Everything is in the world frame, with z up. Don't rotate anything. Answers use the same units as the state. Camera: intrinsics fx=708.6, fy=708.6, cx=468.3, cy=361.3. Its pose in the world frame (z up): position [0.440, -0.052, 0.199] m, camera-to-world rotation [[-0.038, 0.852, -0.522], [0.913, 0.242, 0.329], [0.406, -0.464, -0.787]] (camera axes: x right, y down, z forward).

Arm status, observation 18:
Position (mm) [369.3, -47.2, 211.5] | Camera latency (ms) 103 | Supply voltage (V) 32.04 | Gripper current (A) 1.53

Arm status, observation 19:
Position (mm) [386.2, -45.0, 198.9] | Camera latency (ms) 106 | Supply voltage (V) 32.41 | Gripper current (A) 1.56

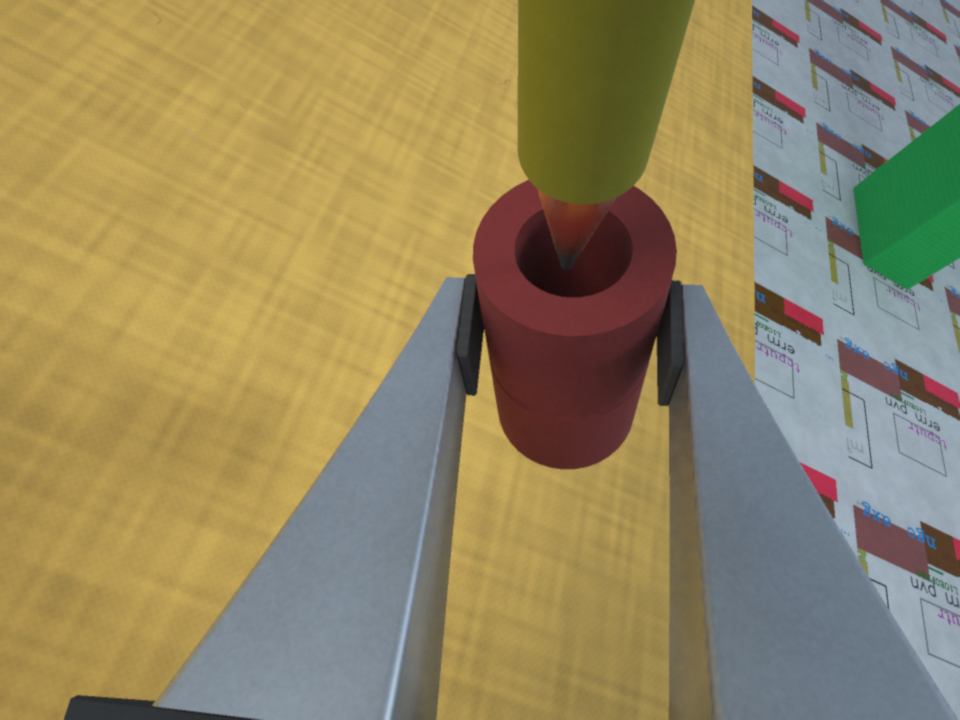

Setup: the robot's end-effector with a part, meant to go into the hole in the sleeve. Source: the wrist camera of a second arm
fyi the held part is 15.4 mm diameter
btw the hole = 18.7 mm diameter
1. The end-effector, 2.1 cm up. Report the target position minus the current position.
[0.0, 0.0, 21.0]
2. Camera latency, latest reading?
106 ms
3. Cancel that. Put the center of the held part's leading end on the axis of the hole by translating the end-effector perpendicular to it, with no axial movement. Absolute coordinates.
[382.7, -44.1, 199.7]
